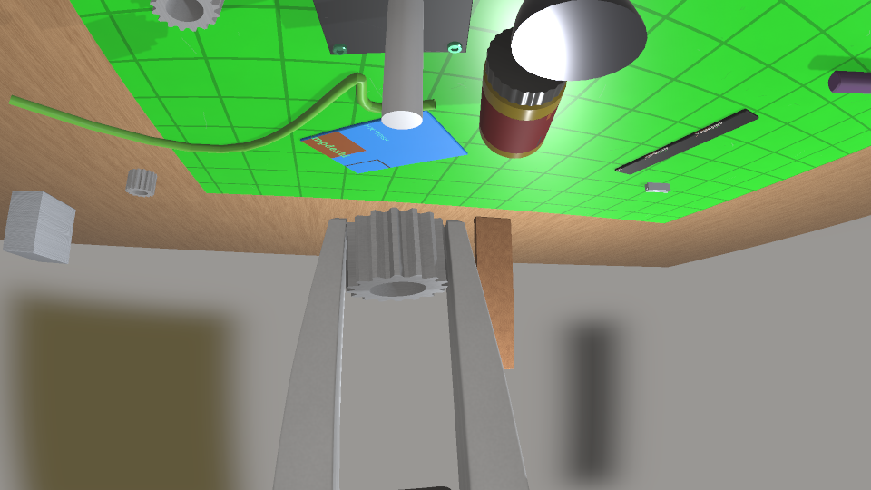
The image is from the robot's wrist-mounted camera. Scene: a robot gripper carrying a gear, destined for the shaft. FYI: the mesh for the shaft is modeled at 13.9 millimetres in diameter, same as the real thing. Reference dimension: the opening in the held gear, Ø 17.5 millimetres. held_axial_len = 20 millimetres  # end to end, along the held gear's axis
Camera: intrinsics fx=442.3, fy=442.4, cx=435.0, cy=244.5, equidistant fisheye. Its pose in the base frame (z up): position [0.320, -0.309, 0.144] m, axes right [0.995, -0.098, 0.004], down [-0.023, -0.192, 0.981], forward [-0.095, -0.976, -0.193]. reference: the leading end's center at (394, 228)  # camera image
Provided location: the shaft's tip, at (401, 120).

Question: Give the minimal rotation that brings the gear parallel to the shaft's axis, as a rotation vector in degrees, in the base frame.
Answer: [8, -5, 0]
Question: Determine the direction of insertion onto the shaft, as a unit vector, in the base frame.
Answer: [0.00, 0.00, -1.00]
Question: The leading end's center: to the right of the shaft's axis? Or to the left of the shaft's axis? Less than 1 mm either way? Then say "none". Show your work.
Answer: Leading end at (394, 228), shaft at (401, 120)
Gap along the axis ≈ 36.7 mm
Pushed straight on, it lands at (397, 125)
Its miss has a component of 4.5 px to the left
Scale that way ≈ 2.93 px/mm
Offset = 4.5 / 2.93 = 1.5 mm
Answer: left
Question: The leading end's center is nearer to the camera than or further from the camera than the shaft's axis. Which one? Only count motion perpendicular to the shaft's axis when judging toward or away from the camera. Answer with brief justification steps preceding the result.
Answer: Leading end at (394, 228), shaft at (401, 120)
Gap along the axis ≈ 36.7 mm
Pushed straight on, it lands at (397, 125)
Its miss has a component of 4.9 px further from the camera
Scale that way ≈ 1.31 px/mm
Offset = 4.9 / 1.31 = 3.7 mm
Answer: further
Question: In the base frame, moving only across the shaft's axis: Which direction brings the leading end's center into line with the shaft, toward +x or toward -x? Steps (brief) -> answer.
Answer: Move to the right ≈ 1.5 mm, along [0.98, -0.19, 0.00]
Move further from the camera ≈ -3.7 mm, along [-0.19, -0.98, 0.00]
x: 1.5 × 0.98 + -3.7 × -0.19 = 2.2 mm
Answer: +x
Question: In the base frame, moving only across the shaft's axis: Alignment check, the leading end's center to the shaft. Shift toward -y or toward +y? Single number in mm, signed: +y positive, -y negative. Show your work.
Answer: Move to the right ≈ 1.5 mm, along [0.98, -0.19, 0.00]
Move further from the camera ≈ -3.7 mm, along [-0.19, -0.98, 0.00]
y: 1.5 × -0.19 + -3.7 × -0.98 = 3.3 mm
Answer: 3.3
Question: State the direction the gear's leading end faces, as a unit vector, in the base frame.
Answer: [-0.09, -0.15, -0.99]
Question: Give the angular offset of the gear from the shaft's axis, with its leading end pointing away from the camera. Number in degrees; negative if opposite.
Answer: 9
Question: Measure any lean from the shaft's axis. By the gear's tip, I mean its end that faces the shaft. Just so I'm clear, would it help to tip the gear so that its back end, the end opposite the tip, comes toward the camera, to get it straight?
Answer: No
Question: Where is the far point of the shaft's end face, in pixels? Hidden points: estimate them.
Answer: (401, 129)
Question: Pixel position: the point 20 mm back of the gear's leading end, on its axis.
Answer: (397, 289)
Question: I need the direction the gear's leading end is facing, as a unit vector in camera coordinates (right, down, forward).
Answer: [-0.08, -0.94, 0.34]
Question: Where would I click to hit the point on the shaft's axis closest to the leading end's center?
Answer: (399, 225)
